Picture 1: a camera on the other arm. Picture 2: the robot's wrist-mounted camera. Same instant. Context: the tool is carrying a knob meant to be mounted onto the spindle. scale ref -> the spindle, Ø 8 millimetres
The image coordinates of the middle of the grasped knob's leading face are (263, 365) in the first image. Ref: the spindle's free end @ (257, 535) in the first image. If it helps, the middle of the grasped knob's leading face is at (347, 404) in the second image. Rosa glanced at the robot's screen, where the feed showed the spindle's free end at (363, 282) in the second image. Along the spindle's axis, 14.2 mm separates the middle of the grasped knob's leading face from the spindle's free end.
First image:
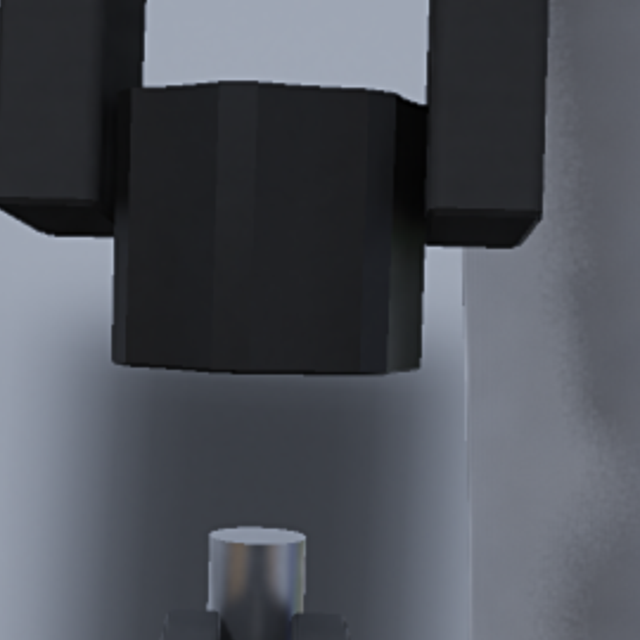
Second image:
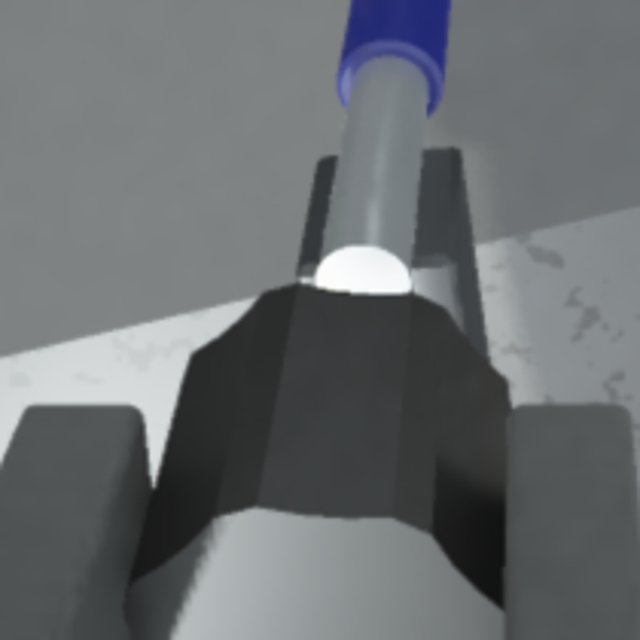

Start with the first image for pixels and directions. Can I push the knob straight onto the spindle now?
Yes. It's lined up and straight, so slide it straight on.
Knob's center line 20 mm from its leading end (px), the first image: (270, 122)
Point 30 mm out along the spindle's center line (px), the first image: (268, 174)
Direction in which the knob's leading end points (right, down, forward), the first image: [-0.03, 1.00, 0.06]
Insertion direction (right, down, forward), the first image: [-0.03, 1.00, 0.06]
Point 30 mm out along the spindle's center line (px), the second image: (324, 570)
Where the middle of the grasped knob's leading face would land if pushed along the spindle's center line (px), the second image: (363, 282)
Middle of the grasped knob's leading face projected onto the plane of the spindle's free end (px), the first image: (257, 535)
